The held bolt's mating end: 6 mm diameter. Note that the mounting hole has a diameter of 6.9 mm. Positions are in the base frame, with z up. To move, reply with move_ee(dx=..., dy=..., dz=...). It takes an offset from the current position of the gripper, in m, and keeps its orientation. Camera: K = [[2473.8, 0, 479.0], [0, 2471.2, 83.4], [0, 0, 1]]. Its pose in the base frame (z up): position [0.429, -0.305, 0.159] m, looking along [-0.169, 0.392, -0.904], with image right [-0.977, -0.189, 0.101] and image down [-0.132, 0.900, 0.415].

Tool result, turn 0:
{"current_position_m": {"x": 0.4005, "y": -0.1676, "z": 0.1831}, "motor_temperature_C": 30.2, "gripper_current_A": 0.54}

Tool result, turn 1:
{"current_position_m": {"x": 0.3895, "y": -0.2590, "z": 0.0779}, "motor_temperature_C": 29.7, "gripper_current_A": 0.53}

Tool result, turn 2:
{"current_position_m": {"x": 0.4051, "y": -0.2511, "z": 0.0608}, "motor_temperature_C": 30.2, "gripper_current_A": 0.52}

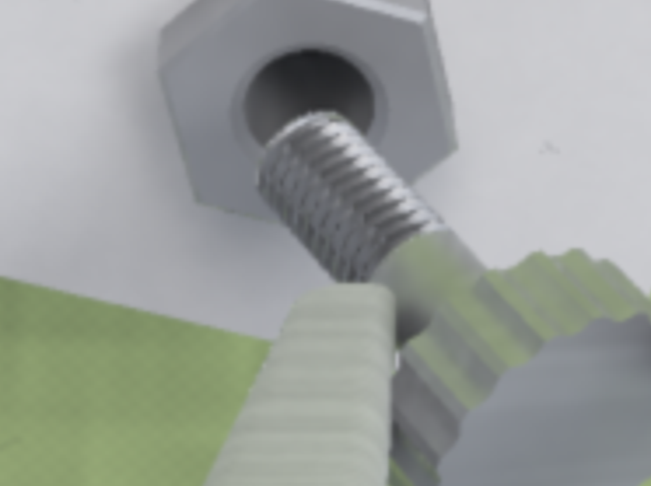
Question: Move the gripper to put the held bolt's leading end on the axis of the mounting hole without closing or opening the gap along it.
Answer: move_ee(dx=-0.0004, dy=-0.0001, dz=0.0000)
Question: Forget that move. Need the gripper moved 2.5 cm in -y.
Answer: move_ee(dx=0.0000, dy=-0.0250, dz=0.0000)
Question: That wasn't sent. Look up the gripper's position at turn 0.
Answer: {"x": 0.4005, "y": -0.1676, "z": 0.1831}
